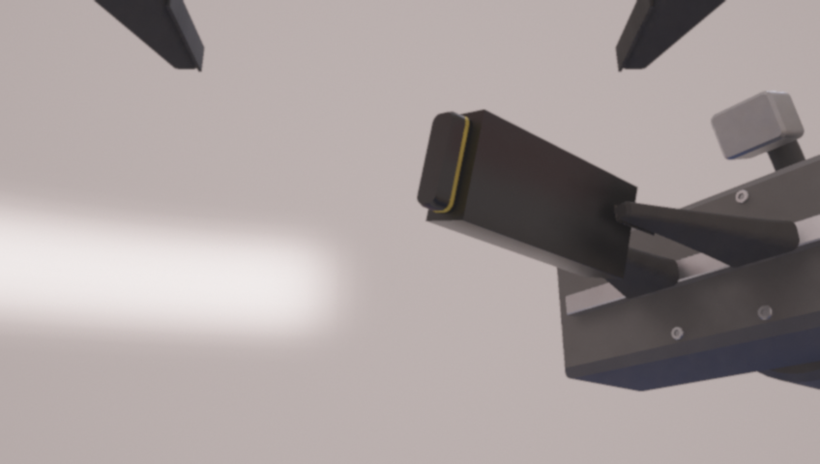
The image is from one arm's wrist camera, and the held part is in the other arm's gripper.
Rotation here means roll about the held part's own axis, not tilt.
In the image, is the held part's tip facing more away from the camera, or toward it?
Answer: toward
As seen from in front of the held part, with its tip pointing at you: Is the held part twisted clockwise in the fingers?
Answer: yes
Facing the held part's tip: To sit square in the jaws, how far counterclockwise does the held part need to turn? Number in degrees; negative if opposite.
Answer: 18
